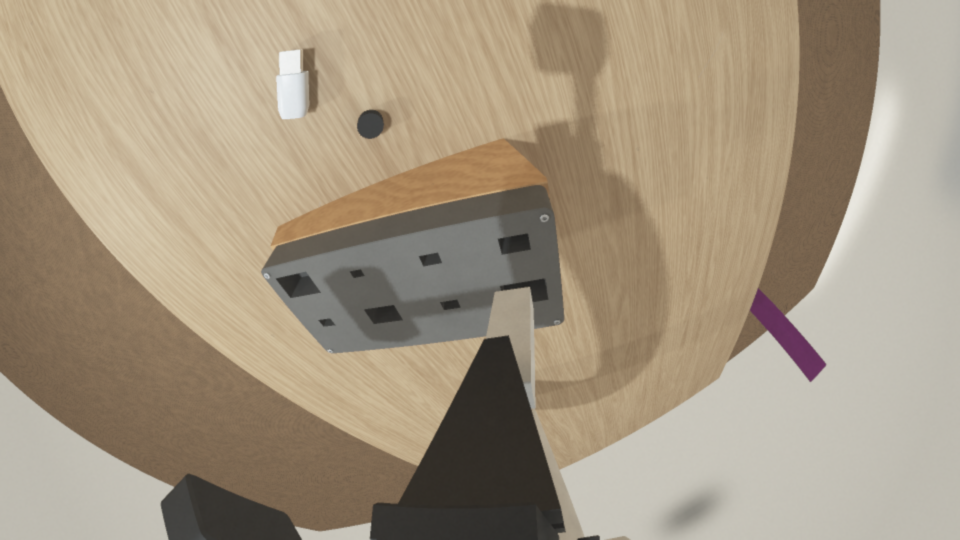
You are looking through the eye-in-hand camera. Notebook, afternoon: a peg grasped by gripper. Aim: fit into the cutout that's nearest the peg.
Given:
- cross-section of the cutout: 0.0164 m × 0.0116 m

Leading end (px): [514, 300]
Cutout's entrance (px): [514, 244]
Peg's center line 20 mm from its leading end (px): [512, 322]
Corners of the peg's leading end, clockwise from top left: [494, 291], [529, 286], [533, 308], [499, 313]
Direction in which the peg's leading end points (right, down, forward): [0.12, -0.37, 0.92]
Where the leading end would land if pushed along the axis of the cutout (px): [508, 245]
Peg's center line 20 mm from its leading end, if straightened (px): [517, 335]
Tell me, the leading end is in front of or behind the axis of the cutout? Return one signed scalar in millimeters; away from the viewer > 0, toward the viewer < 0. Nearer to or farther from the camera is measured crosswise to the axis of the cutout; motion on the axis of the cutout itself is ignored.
0.6
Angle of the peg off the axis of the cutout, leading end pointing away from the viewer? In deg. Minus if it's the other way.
21.7
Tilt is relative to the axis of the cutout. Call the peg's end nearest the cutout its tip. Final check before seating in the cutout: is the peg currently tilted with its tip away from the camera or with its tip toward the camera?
It is tilted with its tip 21.7° away from the camera.
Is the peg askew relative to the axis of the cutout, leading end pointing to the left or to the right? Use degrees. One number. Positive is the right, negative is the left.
4.1
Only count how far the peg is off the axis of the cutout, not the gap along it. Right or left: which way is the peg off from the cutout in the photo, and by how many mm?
Left, 3.2 mm
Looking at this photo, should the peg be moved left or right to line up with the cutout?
It should be moved right.
